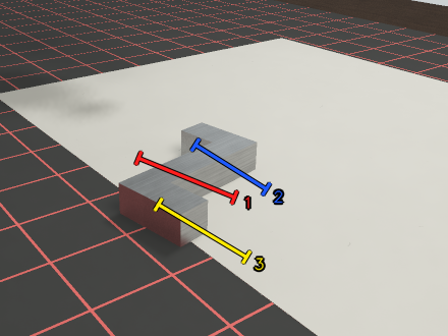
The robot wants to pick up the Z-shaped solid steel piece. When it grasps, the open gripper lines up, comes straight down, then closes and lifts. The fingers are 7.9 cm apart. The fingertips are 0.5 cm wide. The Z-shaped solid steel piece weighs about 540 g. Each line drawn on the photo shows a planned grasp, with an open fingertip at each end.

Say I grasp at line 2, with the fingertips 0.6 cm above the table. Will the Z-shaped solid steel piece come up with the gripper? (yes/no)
no
